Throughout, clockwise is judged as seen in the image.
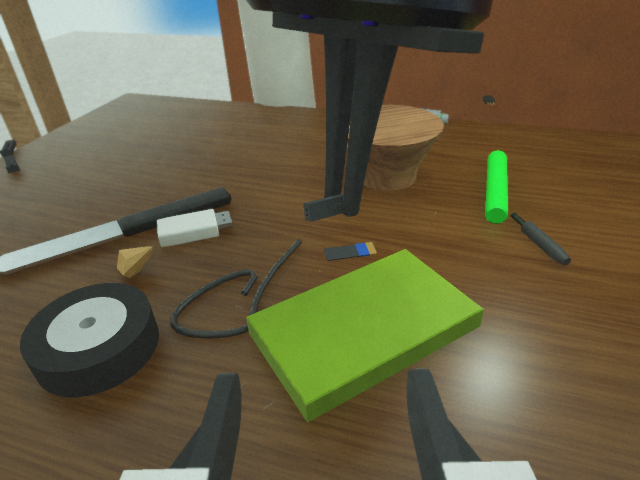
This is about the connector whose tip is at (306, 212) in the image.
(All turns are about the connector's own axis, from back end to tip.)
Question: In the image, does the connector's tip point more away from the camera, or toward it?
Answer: Toward
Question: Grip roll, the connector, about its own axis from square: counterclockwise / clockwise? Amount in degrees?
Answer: Counterclockwise, 15 deg
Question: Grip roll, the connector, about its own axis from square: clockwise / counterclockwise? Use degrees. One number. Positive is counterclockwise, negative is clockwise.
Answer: 15
